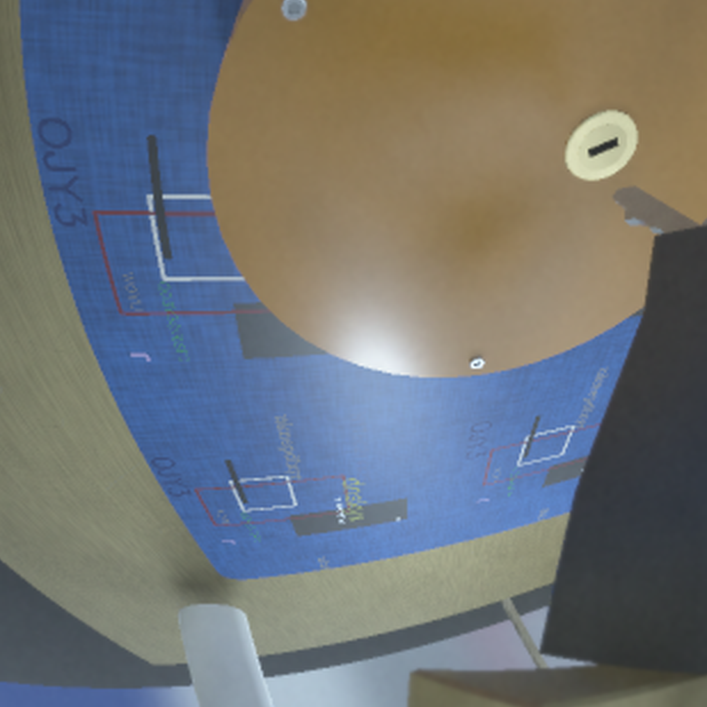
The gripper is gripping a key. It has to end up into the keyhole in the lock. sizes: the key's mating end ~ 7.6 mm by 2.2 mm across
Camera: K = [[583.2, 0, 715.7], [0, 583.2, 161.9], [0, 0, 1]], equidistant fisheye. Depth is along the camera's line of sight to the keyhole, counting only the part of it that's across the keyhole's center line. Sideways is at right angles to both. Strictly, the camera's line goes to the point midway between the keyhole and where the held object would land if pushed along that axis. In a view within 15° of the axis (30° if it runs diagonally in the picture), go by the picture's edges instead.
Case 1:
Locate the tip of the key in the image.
(617, 195)

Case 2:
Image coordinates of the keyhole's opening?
(603, 147)

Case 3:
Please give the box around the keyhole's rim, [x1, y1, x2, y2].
[587, 137, 618, 158]

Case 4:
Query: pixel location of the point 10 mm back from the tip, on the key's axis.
(645, 214)

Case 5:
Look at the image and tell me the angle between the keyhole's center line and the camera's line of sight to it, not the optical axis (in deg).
43

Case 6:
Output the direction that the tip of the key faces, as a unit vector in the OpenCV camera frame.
[-0.72, -0.35, 0.60]

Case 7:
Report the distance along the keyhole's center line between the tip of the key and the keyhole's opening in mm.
18.9 mm

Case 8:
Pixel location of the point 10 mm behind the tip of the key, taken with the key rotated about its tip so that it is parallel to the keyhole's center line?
(638, 223)

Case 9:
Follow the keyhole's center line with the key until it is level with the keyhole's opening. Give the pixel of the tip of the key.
(582, 150)

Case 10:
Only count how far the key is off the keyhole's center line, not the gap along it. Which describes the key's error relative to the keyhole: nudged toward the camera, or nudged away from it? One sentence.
It's nudged toward the camera.

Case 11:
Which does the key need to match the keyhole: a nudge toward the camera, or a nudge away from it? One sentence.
It needs a nudge away from the camera.

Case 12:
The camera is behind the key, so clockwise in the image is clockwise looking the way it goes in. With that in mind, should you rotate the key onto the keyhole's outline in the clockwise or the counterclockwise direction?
Rotate it in the clockwise direction.

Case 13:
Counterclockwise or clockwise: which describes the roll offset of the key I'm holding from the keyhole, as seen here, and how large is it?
Counterclockwise, 18°.

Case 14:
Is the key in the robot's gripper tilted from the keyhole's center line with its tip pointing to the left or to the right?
left

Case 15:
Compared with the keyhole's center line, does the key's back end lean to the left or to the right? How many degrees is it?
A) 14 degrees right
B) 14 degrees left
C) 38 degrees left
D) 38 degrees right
A
